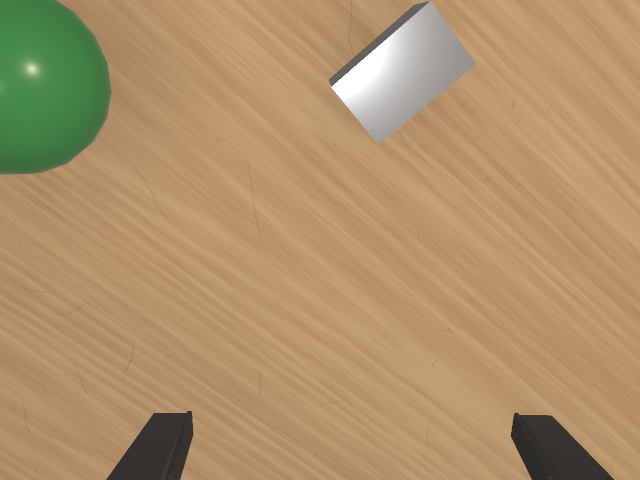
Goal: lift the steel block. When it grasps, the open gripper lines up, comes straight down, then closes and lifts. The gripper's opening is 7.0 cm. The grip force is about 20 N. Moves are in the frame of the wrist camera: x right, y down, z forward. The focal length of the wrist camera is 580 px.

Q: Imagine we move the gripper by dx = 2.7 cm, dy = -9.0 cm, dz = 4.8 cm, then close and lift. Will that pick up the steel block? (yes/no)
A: yes

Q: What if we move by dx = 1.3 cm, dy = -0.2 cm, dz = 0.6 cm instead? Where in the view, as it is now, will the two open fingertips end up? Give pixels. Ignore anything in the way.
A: (257, 403) and (561, 405)

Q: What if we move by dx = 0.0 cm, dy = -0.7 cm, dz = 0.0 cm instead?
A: (192, 388) and (512, 390)

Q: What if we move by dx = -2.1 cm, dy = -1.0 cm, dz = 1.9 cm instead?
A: (127, 358) and (405, 360)

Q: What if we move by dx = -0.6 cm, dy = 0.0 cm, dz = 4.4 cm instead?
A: (206, 375) and (444, 377)

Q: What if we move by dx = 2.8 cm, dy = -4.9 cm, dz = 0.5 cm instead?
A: (322, 197) and (628, 201)

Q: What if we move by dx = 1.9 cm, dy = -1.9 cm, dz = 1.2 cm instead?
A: (281, 328) and (572, 330)
